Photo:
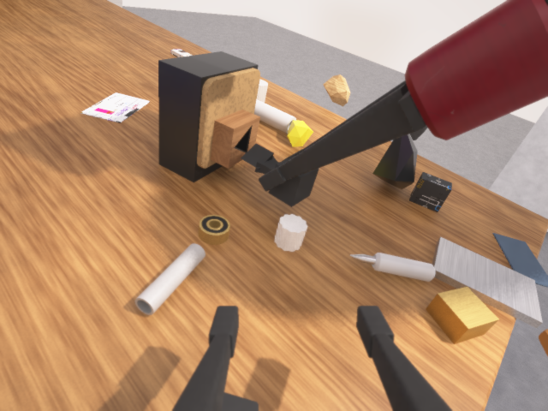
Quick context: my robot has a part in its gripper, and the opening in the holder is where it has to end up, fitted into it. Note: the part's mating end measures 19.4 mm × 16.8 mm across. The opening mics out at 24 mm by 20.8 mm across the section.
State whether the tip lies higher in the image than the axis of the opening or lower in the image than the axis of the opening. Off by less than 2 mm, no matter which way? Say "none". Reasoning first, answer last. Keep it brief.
Tip at (249, 155), opening at (244, 142)
Gap along the axis ≈ 8.9 mm
Pushed straight in, it lands at (240, 151)
Its miss has a component of 9.8 px down in the image
Scale that way ≈ 1.22 px/mm
Offset = 9.8 / 1.22 = 8.0 mm
Answer: lower

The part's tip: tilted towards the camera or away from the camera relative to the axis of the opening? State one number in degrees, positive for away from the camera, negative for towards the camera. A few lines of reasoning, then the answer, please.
If it were straight, the part would be seen about 65° from end-on
It's seen about 59° from end-on
Its tail end leans 65 - 59 = 6° towards the camera, so its tip points away from the camera
Answer: 6

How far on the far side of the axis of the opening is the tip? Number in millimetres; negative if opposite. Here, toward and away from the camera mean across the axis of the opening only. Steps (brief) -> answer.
Tip at (249, 155), opening at (244, 142)
Gap along the axis ≈ 8.9 mm
Pushed straight in, it lands at (240, 151)
Its miss has a component of 0.5 px towards the camera
Scale that way ≈ 0.54 px/mm
Offset = 0.5 / 0.54 = 0.9 mm
Answer: -0.9
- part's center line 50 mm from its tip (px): (298, 183)
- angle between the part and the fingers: 50 deg
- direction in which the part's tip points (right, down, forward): [-0.78, -0.49, 0.39]
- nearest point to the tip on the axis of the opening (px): (253, 146)
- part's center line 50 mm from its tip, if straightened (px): (302, 180)
